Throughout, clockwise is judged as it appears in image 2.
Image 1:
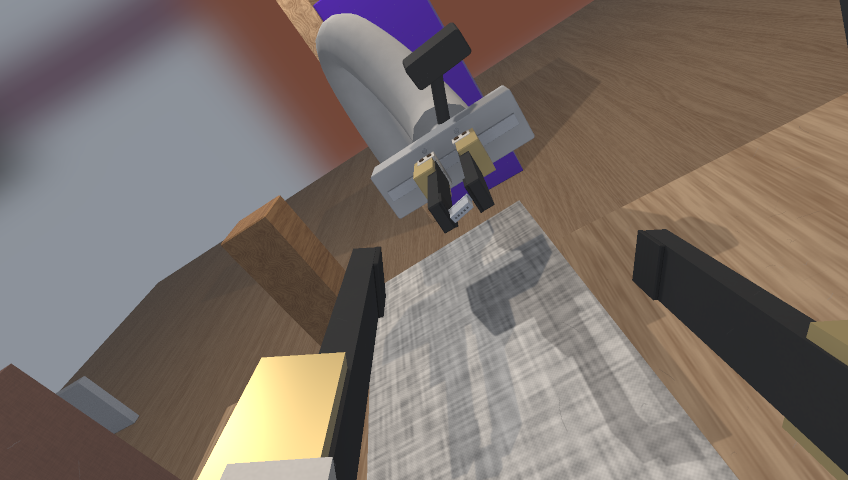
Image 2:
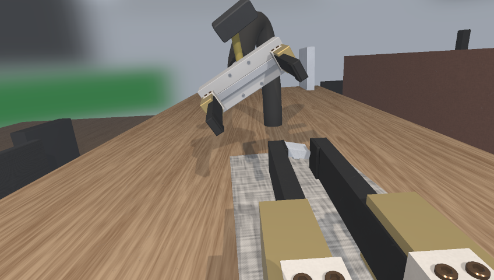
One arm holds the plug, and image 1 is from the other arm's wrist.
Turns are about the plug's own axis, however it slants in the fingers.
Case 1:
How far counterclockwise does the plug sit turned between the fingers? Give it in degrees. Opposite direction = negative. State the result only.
-12
